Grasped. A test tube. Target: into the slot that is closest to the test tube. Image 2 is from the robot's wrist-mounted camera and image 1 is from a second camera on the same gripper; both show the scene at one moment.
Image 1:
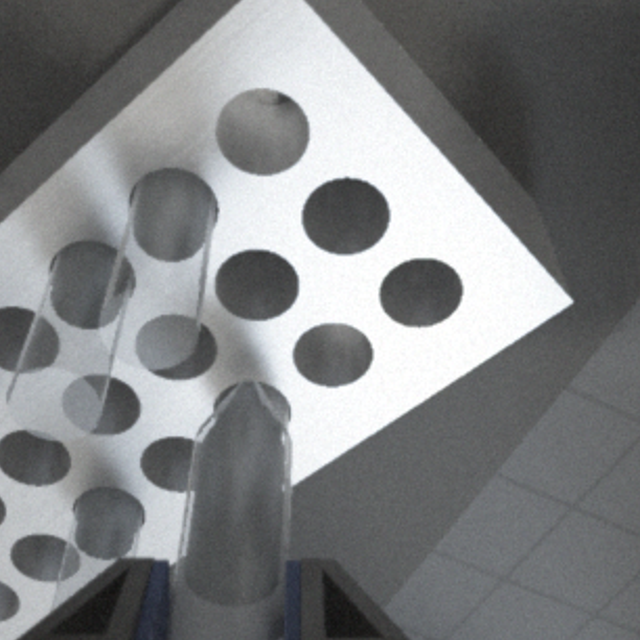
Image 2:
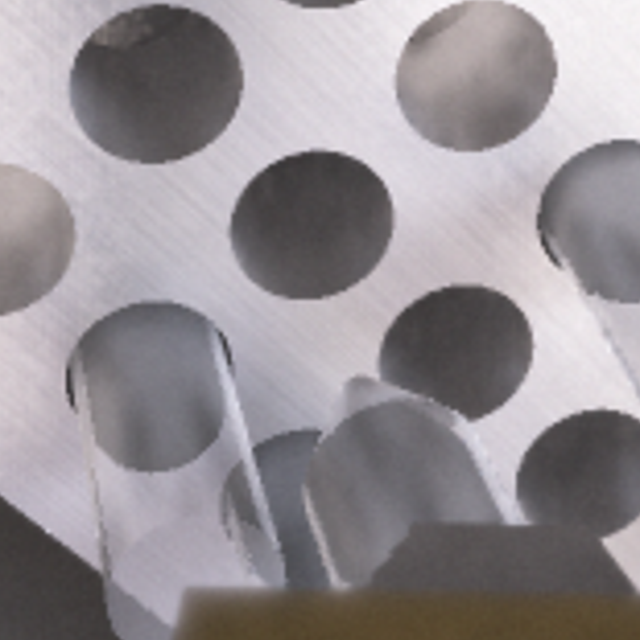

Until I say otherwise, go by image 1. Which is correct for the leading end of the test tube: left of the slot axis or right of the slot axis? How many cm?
0.0 cm
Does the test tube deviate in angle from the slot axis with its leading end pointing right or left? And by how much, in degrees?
1.0° right
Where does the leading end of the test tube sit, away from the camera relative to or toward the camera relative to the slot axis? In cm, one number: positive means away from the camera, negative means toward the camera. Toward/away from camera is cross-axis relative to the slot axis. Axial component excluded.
-0.1
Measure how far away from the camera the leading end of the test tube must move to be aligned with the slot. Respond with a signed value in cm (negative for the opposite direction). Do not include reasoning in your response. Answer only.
+0.1
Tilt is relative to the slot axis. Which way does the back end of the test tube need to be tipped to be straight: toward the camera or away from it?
The back end needs to be tipped toward the camera.
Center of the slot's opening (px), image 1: [257, 285]
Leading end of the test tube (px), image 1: [249, 388]
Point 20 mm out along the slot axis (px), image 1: [252, 360]
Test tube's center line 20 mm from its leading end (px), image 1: [239, 493]
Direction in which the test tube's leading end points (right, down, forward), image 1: [0.03, -0.61, 0.79]
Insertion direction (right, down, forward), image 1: [0.01, -0.58, 0.81]
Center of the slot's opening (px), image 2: [312, 226]
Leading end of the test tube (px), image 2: [358, 394]
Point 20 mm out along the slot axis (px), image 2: [356, 338]
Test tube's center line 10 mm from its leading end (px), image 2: [390, 467]
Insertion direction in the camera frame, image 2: [-0.27, -0.33, 0.90]
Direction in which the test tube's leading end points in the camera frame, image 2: [-0.30, -0.35, 0.89]
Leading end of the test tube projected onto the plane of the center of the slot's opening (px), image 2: [296, 228]
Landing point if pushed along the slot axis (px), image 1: [256, 278]
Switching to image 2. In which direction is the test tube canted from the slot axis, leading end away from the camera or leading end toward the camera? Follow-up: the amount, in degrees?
1.7° toward
